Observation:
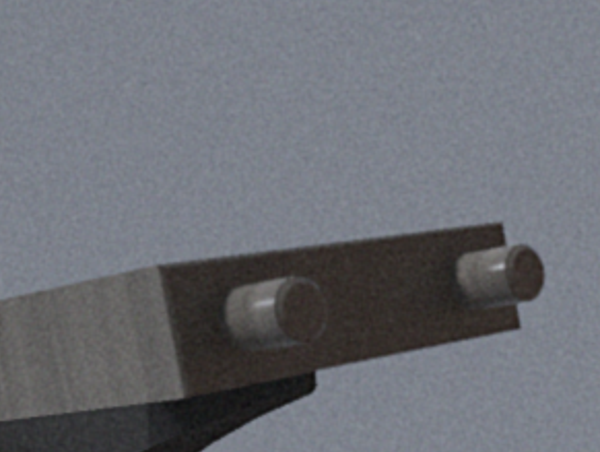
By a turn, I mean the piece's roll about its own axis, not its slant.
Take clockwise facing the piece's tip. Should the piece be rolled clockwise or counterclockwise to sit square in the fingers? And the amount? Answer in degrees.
clockwise, 20 degrees
